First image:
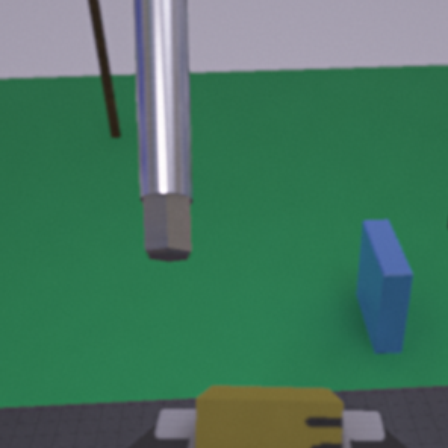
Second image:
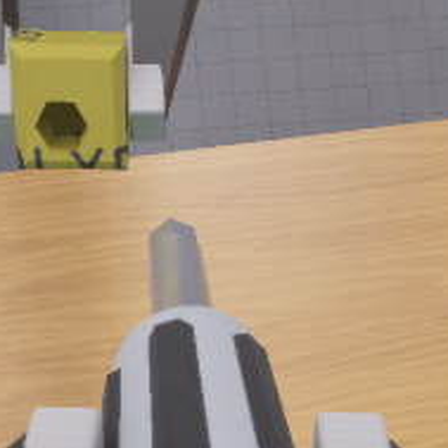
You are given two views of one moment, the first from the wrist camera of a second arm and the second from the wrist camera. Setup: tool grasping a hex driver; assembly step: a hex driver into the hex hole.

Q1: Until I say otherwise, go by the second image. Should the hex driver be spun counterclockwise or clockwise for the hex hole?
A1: Counterclockwise
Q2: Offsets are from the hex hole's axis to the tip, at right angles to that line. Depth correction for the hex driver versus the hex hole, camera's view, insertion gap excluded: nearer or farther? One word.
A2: nearer
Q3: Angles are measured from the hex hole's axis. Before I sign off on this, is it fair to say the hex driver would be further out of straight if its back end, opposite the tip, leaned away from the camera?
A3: No
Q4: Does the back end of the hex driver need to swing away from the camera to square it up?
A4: Yes
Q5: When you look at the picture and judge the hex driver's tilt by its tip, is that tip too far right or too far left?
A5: The tip is too far left.
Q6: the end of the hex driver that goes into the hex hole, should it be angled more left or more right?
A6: right
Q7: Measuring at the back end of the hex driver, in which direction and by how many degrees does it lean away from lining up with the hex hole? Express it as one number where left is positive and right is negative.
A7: -2°
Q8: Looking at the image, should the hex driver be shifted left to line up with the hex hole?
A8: Yes
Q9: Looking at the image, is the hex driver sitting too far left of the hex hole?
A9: No
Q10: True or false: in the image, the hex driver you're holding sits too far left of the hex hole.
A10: False
